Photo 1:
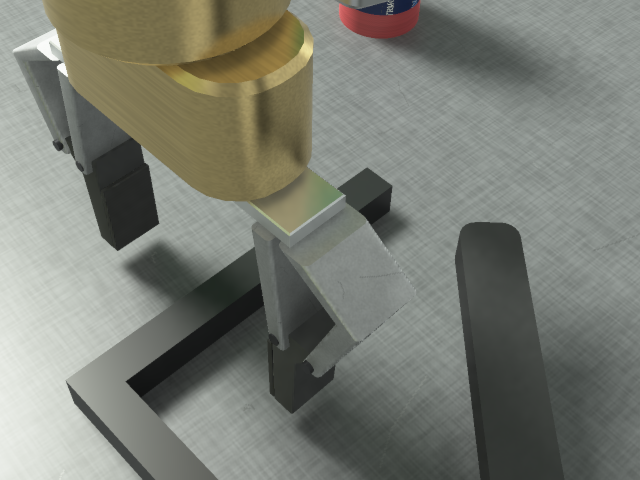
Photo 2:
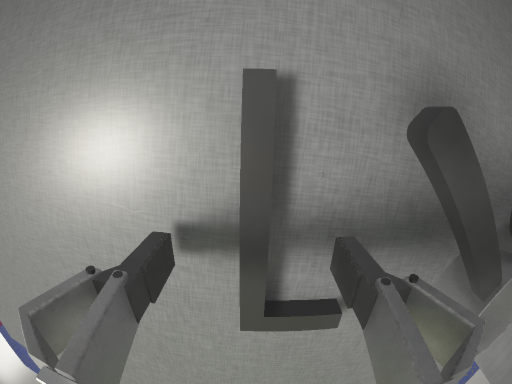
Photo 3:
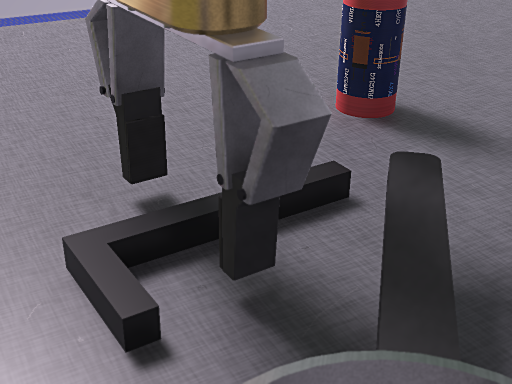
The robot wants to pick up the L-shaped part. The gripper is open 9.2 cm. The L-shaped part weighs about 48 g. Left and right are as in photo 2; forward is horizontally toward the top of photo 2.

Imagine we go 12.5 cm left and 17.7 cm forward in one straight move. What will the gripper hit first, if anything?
The L-shaped part
